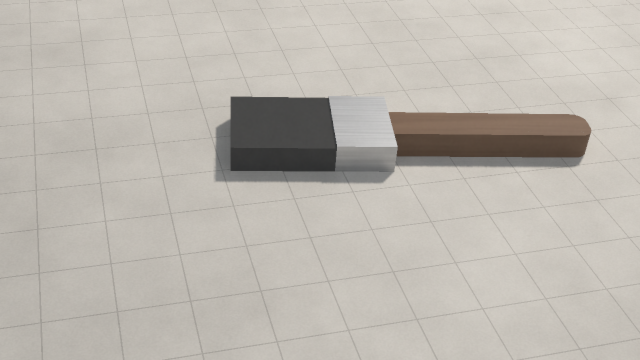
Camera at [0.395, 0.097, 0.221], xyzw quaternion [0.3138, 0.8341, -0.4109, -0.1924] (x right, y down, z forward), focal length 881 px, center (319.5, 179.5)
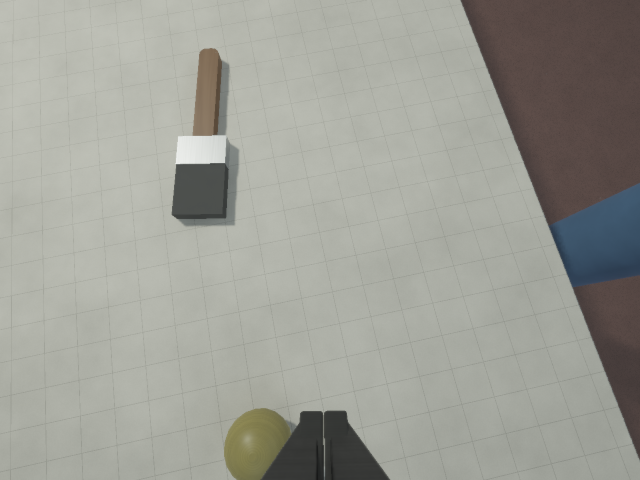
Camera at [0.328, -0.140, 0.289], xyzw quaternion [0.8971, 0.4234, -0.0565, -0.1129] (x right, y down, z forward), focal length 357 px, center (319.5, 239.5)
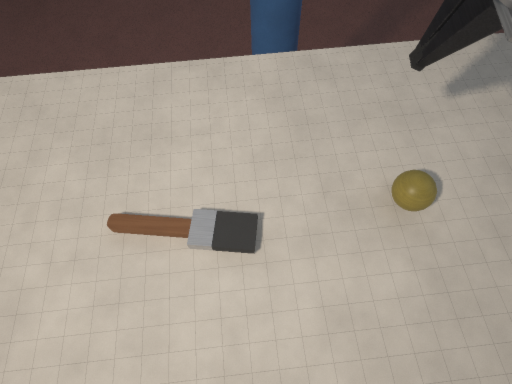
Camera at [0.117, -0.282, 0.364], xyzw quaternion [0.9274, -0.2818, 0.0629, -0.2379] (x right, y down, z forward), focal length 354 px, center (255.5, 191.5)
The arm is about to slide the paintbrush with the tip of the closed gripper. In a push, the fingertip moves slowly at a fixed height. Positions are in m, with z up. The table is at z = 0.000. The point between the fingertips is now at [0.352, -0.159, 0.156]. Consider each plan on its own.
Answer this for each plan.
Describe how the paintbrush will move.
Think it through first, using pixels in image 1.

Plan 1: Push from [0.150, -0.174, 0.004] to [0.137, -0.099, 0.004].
Center of mass: [381, 133]
Path: [278, 94] to [413, 154]
Looking along the push, its line passes 0.002 m right of the center of mass.
The fingertip meets that side 49° from head-on, so it slides along it, and the force ends up right of the center of mass.
That turns it counterclockwise.
Answer: It slides, and turns counterclockwise by about 15° (seen from above).

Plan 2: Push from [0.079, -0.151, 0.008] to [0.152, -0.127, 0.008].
Center of mass: [381, 133]
Path: [414, 62] to [344, 130]
Looking along the push, its line passes 0.014 m right of the center of mass.
Pushing on the right turns it counterclockwise.
Answer: It slides, and turns counterclockwise by about 15° (seen from above).

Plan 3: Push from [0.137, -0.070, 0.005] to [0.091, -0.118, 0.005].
Center of mass: [381, 133]
Path: [466, 183] to [447, 102]
Looking along the push, its line passes 0.034 m right of the center of mass.
Pushing on the right turns it counterclockwise.
Answer: It slides, and turns counterclockwise by about 35° (seen from above).

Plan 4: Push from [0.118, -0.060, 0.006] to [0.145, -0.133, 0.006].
Center of mass: [381, 133]
Path: [511, 177] to [346, 123]
Looking along the push, its line passes 0.001 m left of the center of mass.
That leaves almost no lever to turn it.
Answer: It slides along with almost no turn.

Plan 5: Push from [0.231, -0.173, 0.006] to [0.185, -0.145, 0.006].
Center of mass: [381, 133]
Path: [136, 150] to [262, 142]
Looking along the push, its line passes 0.001 m right of the center of mass.
That leaves almost no lever to turn it.
Answer: It slides along with almost no turn.
